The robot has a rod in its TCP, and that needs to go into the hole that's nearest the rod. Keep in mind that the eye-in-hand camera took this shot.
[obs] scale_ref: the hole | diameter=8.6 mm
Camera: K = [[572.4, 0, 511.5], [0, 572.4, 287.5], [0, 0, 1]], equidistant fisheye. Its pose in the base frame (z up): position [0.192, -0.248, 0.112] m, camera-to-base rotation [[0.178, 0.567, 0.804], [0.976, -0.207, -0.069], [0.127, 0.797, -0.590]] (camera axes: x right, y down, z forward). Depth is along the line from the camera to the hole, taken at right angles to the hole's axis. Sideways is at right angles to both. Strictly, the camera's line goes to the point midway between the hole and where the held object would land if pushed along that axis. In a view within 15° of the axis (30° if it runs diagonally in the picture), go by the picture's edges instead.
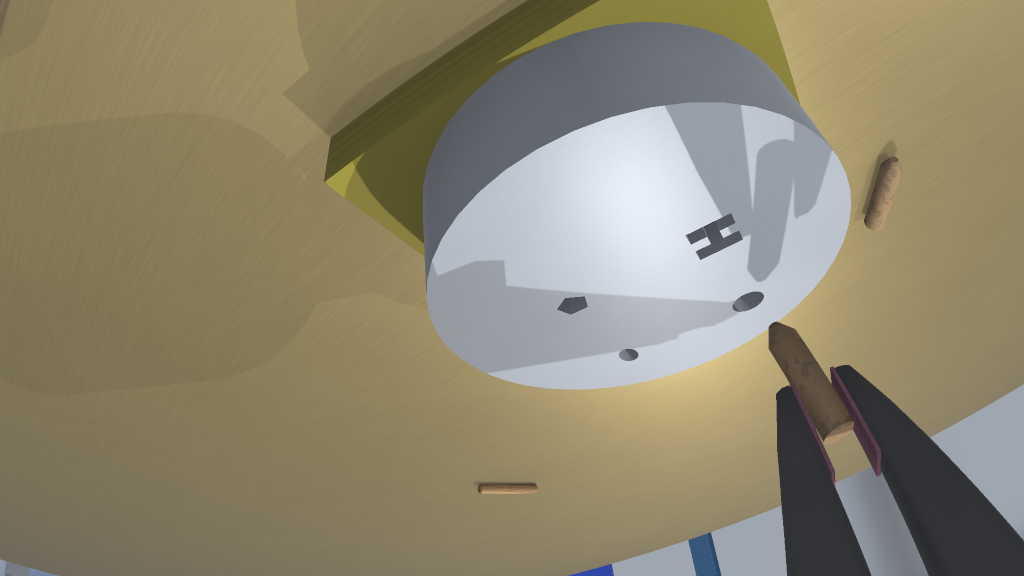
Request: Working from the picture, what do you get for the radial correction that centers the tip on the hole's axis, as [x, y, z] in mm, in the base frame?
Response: [0.7, -3.5, 0.0]

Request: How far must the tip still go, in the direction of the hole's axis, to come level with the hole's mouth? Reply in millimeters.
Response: 8.5 mm

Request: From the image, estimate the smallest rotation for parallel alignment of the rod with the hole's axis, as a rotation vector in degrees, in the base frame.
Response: [5, 11, 0]

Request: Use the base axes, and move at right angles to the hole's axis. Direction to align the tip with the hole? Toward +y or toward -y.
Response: -y

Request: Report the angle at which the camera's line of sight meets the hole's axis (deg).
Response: 61.9

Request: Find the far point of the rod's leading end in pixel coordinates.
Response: (774, 328)

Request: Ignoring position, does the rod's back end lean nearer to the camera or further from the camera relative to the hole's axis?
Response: nearer

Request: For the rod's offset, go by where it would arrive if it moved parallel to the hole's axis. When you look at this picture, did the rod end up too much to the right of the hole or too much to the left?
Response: right

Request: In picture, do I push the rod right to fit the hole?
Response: No

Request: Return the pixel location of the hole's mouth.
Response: (748, 301)

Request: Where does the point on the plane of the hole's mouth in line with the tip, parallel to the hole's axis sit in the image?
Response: (761, 297)

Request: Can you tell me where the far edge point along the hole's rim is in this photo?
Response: (751, 309)

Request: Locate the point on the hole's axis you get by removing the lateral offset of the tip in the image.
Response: (760, 330)

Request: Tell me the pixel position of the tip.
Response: (773, 325)
